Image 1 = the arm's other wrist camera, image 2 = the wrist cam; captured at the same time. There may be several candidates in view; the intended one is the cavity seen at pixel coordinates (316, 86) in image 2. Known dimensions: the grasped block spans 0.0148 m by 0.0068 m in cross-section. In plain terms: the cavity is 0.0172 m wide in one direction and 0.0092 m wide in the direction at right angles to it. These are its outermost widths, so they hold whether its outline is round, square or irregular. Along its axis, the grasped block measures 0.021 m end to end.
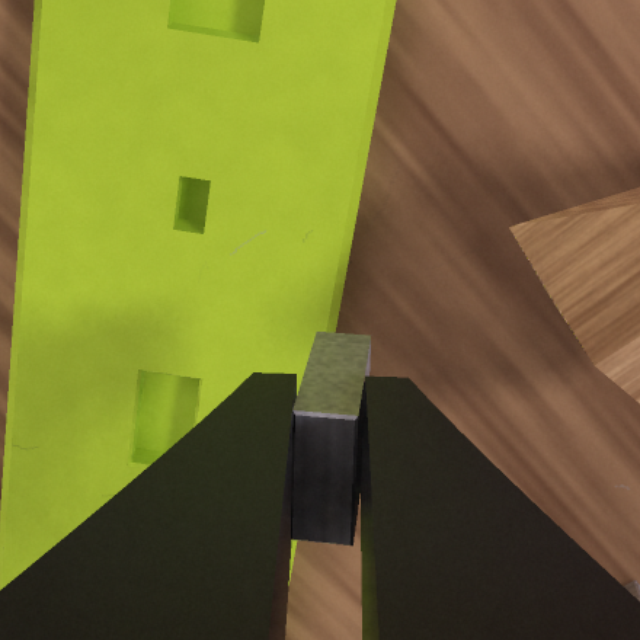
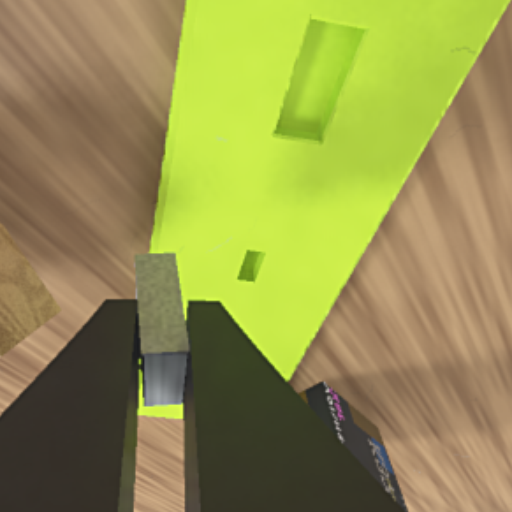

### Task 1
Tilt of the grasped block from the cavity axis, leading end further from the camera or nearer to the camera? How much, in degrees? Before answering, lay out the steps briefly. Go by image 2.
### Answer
If it were straight, the grasped block would be seen about 38° from end-on
It's seen about 45° from end-on
Its rear end leans 45 - 38 = 7° further from the camera, so its leading end points nearer to the camera
Answer: Nearer, 7°
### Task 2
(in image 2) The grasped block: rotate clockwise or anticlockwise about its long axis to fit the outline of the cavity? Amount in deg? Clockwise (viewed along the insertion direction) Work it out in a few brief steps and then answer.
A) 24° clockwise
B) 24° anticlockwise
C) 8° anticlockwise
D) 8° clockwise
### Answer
Across its leading end, its midline runs from (135, 285) to (173, 283)
Matched to the cavity, that would run from (135, 283) to (173, 285)
So it's rolled about 8° anticlockwise
Answer: D
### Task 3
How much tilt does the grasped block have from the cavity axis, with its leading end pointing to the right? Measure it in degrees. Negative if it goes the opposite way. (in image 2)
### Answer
-3
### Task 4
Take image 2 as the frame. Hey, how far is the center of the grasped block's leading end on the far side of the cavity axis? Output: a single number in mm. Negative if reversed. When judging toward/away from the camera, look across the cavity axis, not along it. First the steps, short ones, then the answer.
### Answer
Image 2: leading end at (154, 284), cavity at (316, 86)
Image 1: leading end at (342, 387), cavity at (164, 423)
Let g be the gap along the axis, d the offset away from image 2's camera, and s the offset to the right in image 2
s ≈ -33.6 mm
In image 2 it looks 6.7 mm out along the axis: 0.38 g + 0.82 d + 0.42 s = 6.7
In image 1 it looks -9.6 mm out along the axis: 0.6 g - 0.66 d + 0.45 s = -9.6
Solving: g = 24.6 mm, d = 14.0 mm
Answer: 14.0
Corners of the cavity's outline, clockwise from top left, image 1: (141, 372), (199, 380), (186, 472), (130, 464)
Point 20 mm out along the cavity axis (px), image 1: (137, 511)
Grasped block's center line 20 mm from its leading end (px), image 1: (323, 475)
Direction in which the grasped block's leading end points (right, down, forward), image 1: [0.12, -0.18, 0.98]
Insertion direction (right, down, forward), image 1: [0.03, -0.30, 0.95]
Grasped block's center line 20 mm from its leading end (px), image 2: (164, 377)
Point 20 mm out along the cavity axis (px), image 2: (346, 133)
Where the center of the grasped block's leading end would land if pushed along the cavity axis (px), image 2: (157, 212)
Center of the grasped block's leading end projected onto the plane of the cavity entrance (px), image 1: (342, 293)
